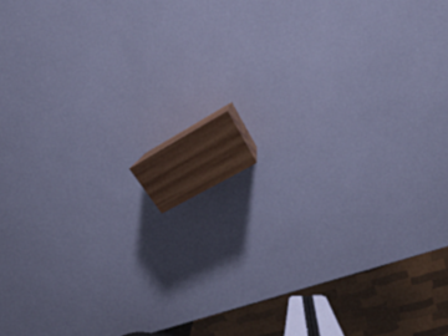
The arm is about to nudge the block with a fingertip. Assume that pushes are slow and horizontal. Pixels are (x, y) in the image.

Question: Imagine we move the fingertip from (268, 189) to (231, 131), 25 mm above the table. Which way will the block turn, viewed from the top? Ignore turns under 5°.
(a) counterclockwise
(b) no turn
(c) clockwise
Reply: a
